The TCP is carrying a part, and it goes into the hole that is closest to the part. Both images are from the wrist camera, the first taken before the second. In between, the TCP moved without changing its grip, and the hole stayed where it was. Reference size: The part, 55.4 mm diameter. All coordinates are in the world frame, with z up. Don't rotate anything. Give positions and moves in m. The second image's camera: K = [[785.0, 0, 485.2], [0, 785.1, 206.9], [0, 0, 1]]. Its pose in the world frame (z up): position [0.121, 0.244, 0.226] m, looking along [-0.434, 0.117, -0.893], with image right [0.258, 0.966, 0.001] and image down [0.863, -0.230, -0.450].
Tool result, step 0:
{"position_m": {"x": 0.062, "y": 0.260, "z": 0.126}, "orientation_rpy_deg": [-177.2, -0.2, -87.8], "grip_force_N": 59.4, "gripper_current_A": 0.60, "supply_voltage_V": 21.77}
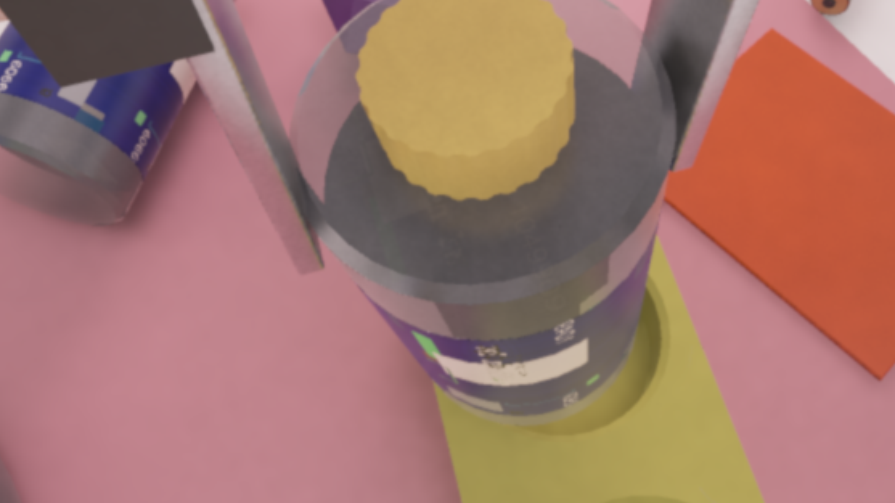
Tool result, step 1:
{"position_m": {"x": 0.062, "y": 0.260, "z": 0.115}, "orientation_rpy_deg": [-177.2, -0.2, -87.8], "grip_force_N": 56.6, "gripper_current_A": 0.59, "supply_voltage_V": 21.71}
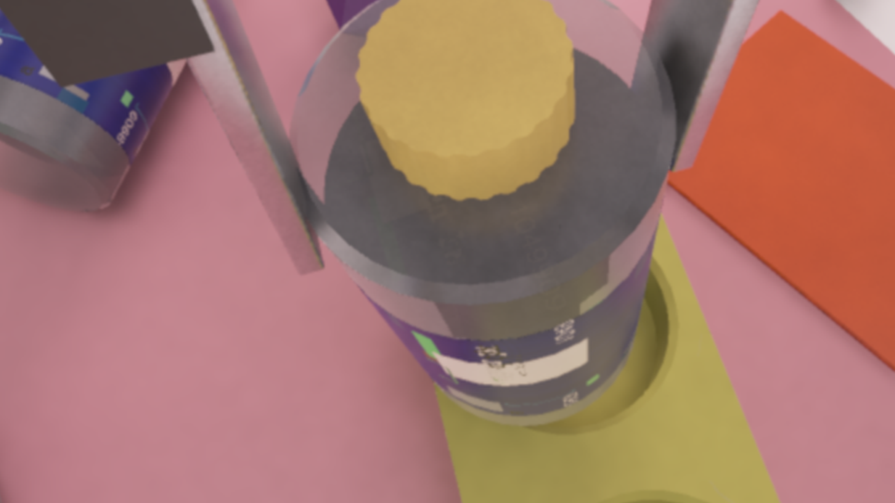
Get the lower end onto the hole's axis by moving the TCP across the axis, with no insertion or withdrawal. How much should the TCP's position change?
{"x": -0.001, "y": 0.011, "z": 0.000}
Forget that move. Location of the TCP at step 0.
{"x": 0.062, "y": 0.260, "z": 0.126}
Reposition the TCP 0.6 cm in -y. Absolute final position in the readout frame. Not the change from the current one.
{"x": 0.062, "y": 0.254, "z": 0.115}
